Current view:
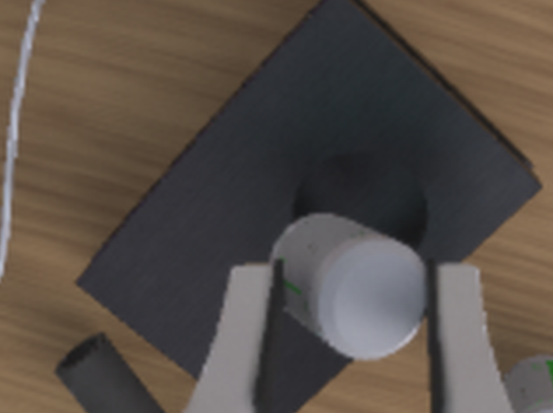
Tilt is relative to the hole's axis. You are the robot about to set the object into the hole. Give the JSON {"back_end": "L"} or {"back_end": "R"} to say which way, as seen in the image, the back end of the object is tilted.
{"back_end": "R"}
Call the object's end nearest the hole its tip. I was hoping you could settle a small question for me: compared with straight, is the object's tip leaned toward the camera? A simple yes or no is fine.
No
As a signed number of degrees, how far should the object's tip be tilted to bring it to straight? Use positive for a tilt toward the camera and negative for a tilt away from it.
+14°
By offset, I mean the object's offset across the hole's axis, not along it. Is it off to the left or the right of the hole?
left
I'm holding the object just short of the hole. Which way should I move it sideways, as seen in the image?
Right.
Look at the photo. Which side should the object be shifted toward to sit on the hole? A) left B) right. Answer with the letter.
B
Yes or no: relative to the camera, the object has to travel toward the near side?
Yes
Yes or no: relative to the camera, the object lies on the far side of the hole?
Yes
